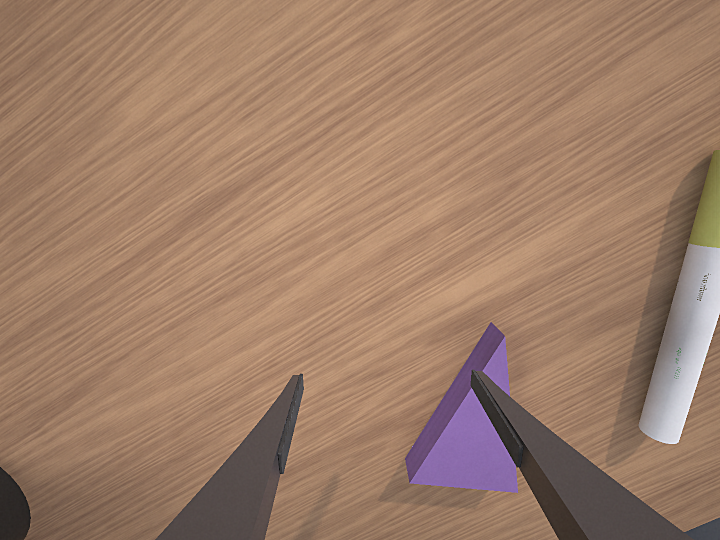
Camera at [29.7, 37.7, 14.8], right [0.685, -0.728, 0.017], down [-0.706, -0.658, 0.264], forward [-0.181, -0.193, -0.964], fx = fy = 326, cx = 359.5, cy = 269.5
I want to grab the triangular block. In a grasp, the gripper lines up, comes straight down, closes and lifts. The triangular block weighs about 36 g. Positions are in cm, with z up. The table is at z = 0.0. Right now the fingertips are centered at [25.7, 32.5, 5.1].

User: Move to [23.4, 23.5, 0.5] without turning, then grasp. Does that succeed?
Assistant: No.

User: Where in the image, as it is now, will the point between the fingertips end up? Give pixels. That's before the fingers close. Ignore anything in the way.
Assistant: [466, 454]

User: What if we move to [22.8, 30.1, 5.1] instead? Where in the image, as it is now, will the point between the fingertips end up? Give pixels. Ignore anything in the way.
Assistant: [377, 468]
